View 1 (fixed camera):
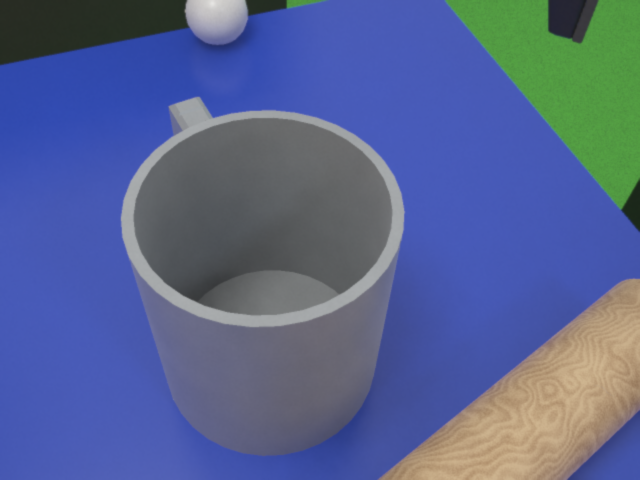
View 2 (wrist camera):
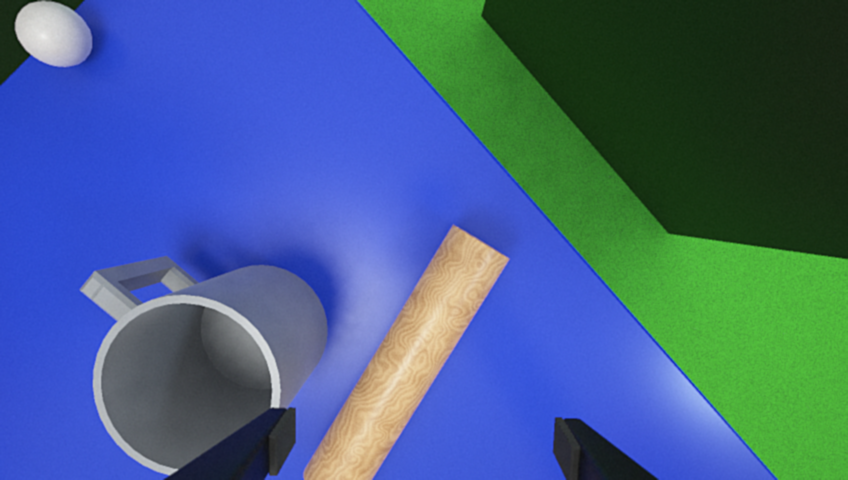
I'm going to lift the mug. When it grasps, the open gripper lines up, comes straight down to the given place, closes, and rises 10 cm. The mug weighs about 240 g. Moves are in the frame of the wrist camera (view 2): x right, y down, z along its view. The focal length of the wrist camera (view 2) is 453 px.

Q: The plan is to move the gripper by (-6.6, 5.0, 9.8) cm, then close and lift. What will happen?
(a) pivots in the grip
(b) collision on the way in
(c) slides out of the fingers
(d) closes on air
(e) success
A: b
